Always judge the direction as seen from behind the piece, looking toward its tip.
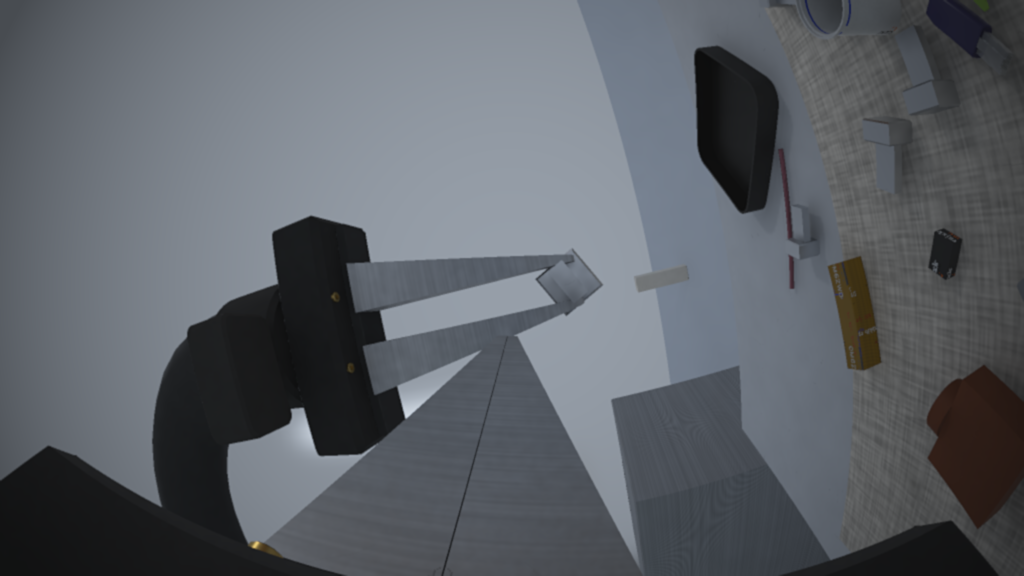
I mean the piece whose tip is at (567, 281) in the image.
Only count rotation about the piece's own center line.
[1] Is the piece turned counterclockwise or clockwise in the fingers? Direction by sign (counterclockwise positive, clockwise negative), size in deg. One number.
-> -27

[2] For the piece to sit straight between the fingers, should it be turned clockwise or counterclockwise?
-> Counterclockwise
